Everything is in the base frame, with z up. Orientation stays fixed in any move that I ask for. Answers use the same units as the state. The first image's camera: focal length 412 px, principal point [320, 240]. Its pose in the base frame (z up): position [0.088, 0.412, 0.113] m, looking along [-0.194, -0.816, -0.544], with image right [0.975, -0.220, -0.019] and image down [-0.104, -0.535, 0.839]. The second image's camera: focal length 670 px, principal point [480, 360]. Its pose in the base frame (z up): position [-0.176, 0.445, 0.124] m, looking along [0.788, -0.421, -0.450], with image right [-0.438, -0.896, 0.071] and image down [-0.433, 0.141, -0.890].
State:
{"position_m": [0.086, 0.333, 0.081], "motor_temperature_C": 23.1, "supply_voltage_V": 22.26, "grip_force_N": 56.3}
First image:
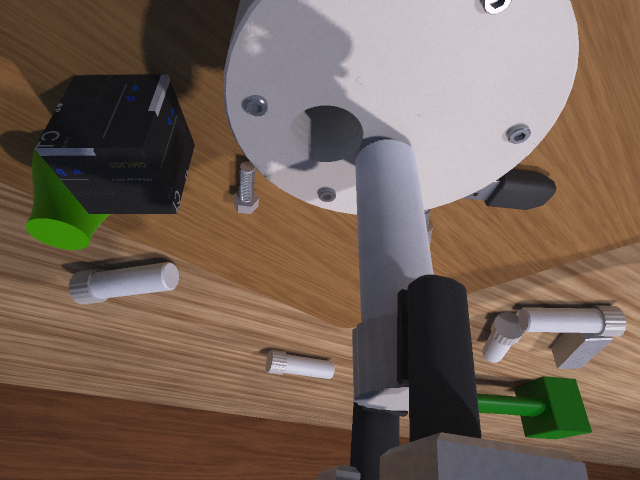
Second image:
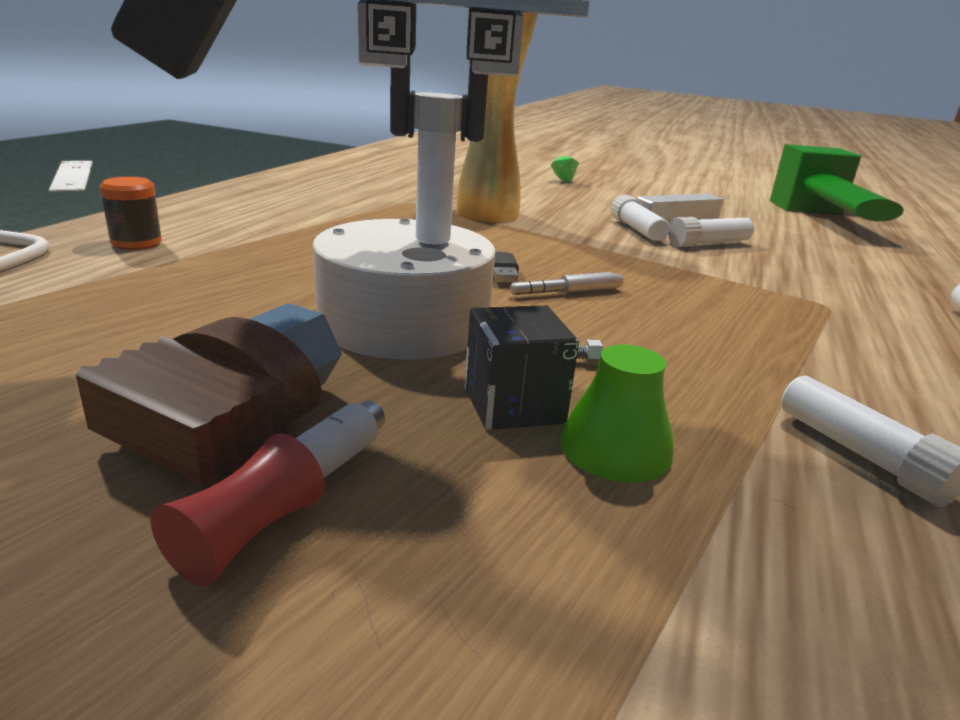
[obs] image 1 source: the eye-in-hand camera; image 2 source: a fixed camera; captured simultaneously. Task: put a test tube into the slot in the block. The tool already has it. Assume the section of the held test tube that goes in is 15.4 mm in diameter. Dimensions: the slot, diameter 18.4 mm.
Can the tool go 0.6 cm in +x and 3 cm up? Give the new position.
[0.092, 0.333, 0.111]

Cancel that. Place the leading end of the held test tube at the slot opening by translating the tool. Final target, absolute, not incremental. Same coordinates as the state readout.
[0.072, 0.342, 0.079]
